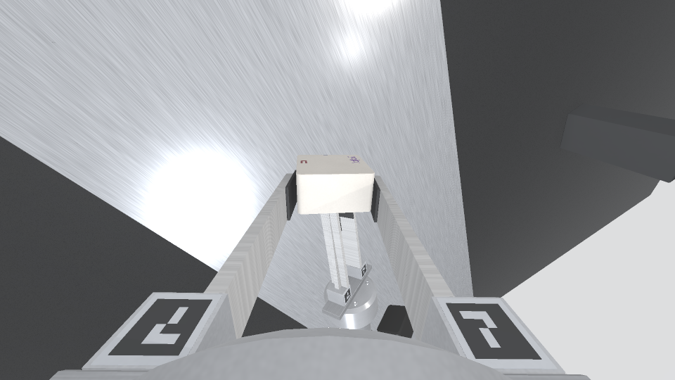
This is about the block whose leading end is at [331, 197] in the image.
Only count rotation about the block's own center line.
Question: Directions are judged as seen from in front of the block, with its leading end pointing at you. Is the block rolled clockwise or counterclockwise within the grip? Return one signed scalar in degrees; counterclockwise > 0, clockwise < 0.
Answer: -7.8
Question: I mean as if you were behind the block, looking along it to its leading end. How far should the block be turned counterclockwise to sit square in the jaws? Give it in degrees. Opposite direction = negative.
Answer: -7.8
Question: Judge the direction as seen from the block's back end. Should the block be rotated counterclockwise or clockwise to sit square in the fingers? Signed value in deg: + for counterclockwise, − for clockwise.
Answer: -7.8
